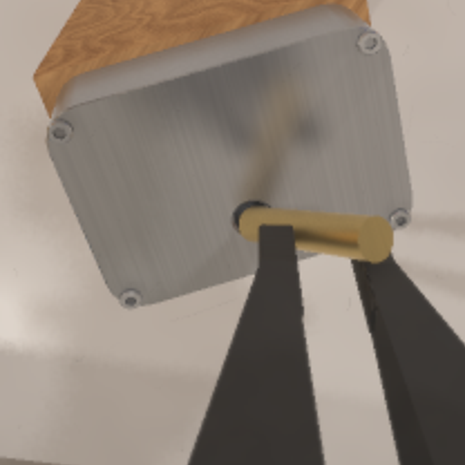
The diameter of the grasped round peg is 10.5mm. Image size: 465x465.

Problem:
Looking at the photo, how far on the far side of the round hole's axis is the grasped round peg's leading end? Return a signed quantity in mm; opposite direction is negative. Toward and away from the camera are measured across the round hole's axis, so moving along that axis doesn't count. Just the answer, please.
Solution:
0.0
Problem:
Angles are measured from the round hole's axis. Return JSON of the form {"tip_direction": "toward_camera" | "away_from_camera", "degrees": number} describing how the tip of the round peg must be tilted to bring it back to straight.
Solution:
{"tip_direction": "toward_camera", "degrees": 21}
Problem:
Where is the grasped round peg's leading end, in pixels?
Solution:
(254, 224)
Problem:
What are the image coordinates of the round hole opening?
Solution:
(252, 218)
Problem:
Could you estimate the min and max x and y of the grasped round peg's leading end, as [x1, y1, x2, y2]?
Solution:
[238, 206, 269, 242]
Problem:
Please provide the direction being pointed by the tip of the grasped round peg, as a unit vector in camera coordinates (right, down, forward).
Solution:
[-0.51, 0.05, 0.86]
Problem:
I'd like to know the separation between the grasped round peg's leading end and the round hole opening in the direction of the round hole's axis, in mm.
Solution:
3.1
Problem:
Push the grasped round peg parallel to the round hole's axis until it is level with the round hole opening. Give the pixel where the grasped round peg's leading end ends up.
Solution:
(252, 218)
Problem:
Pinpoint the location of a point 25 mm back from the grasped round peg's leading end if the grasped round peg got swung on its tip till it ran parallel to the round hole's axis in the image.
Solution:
(269, 276)
